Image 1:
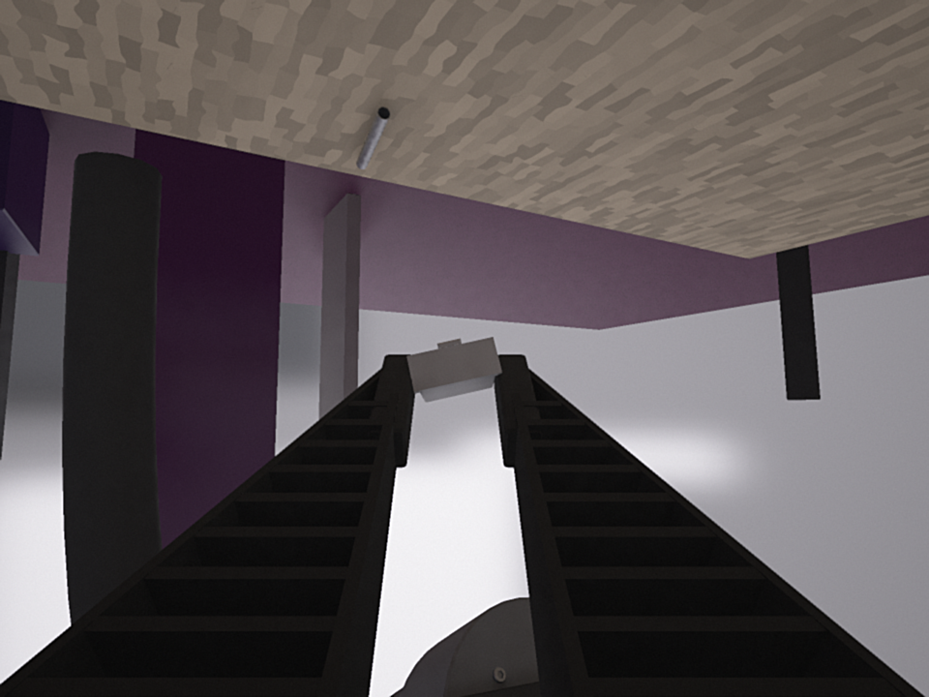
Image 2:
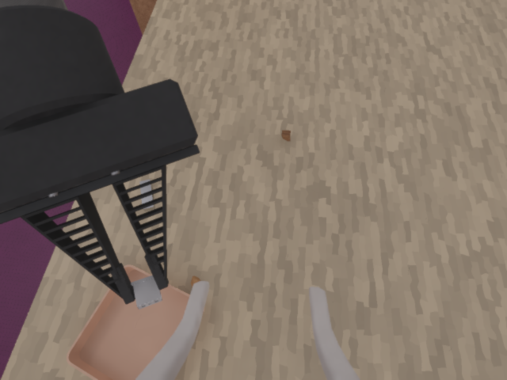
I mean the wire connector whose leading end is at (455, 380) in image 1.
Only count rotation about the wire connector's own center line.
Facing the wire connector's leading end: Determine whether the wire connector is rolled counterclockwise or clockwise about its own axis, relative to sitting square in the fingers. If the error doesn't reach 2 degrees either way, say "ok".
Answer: clockwise

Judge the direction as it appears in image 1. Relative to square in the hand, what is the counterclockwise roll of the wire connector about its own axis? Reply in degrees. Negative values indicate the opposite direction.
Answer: +12.6

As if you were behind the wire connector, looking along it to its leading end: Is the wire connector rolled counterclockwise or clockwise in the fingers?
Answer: counterclockwise
